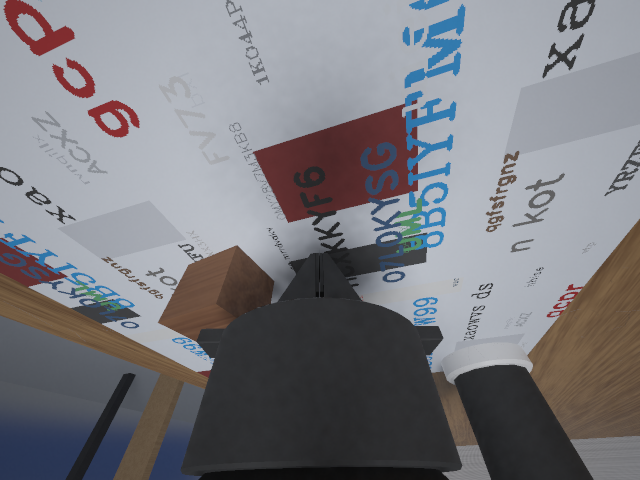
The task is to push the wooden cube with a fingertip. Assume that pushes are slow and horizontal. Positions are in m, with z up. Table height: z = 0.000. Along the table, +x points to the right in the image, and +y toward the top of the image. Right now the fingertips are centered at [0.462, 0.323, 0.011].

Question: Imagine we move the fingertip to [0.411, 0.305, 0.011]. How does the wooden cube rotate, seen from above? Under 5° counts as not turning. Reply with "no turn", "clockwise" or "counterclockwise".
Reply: counterclockwise
